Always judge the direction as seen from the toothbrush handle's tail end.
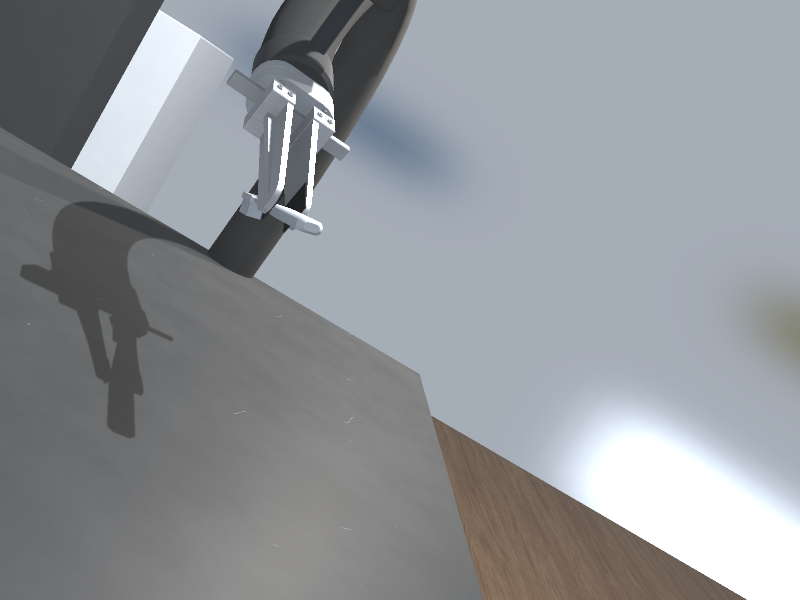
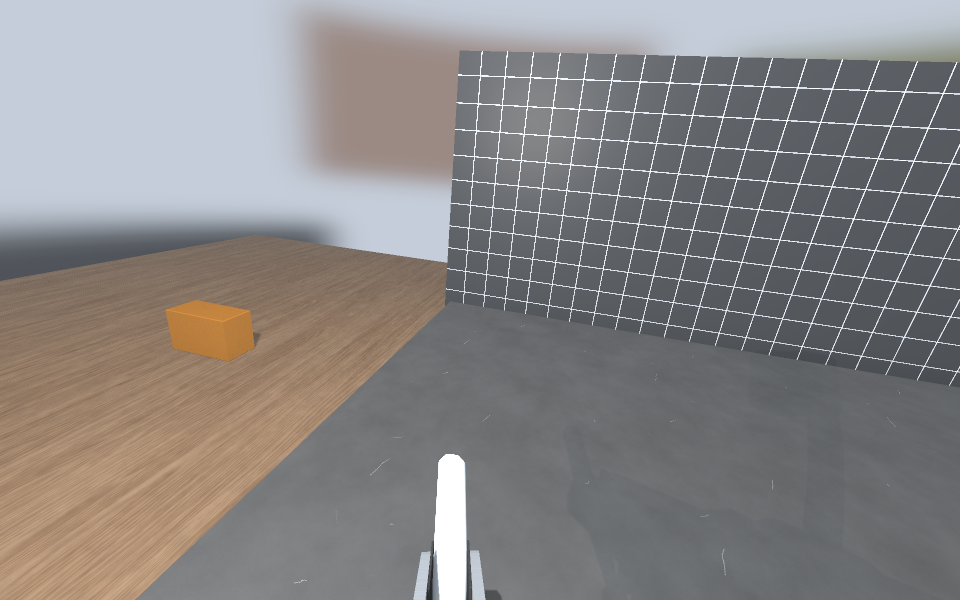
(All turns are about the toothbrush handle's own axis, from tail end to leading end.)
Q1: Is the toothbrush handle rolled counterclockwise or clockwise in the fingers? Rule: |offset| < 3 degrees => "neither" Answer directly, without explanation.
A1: Clockwise
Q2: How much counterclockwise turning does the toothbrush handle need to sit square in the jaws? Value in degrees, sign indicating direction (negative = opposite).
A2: +14
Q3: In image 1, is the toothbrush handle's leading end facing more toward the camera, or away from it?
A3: Toward
